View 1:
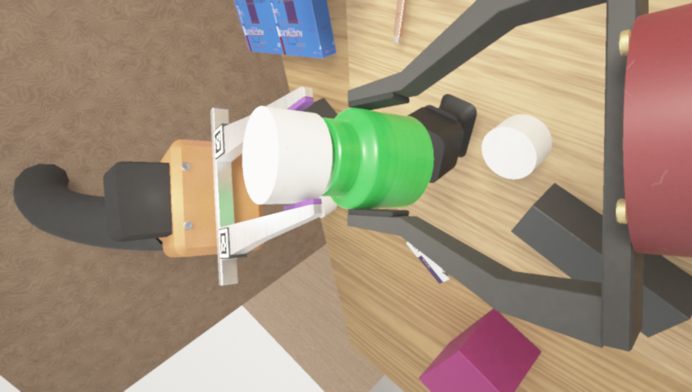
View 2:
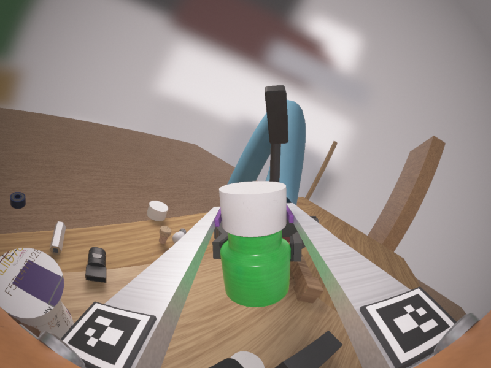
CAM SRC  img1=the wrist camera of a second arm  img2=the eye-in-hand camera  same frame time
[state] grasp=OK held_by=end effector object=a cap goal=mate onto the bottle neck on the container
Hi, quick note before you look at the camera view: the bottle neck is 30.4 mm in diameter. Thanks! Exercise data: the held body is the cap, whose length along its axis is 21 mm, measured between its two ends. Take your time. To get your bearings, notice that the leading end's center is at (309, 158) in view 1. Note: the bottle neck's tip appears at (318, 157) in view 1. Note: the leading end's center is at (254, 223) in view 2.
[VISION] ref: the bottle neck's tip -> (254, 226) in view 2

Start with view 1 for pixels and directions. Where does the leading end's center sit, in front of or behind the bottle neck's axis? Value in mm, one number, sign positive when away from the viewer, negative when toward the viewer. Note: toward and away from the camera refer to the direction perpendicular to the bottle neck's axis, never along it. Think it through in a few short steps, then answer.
View 1: leading end at (309, 158), bottle neck at (318, 157)
View 2: leading end at (254, 223), bottle neck at (254, 226)
Let g be the gap along the axis, d the offset away from view 1's camera, and s the offset downward in view 1
s ≈ 0.6 mm
In view 1 it looks 3.5 mm out along the axis: 0.87 g + 0.49 d = 3.5
In view 2 it looks 1.6 mm out along the axis: 0.93 g - 0.36 d - 0.09 s = 1.6
Solving: g = 2.7 mm, d = 2.4 mm
Answer: 2.4
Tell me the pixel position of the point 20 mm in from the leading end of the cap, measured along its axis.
(260, 155)
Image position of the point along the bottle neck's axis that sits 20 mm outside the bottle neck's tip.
(269, 154)
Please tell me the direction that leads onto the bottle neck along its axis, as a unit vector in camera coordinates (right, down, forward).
[0.83, -0.01, 0.56]
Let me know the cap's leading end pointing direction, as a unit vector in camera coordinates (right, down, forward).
[0.83, -0.01, 0.56]
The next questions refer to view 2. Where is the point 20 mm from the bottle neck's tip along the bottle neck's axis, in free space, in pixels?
(252, 191)
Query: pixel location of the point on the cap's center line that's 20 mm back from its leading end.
(252, 187)
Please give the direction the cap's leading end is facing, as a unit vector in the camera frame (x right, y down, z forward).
[0.06, 0.98, 0.17]
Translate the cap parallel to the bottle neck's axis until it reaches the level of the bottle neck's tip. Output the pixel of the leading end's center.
(254, 228)
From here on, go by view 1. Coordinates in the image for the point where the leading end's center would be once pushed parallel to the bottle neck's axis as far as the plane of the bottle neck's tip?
(315, 158)
